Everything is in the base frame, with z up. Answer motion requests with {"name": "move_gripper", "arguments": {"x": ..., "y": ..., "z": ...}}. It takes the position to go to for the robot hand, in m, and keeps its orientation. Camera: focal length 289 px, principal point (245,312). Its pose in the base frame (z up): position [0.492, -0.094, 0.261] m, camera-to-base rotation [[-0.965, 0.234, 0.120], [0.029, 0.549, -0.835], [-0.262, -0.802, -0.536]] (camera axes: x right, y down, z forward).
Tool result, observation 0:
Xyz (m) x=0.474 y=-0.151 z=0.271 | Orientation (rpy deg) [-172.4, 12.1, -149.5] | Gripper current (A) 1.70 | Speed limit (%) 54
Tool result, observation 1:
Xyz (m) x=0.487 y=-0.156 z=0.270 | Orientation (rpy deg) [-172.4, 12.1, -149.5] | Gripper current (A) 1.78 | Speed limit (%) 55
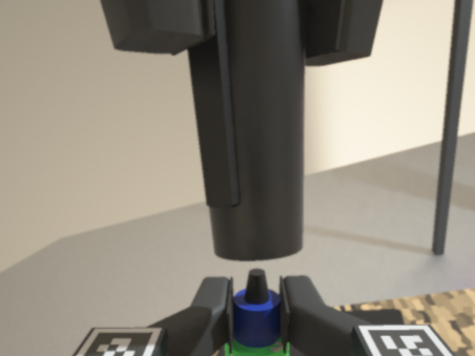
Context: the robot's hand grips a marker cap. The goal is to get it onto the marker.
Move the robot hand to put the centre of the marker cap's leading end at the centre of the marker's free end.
{"name": "move_gripper", "arguments": {"x": 0.489, "y": -0.170, "z": 0.258}}
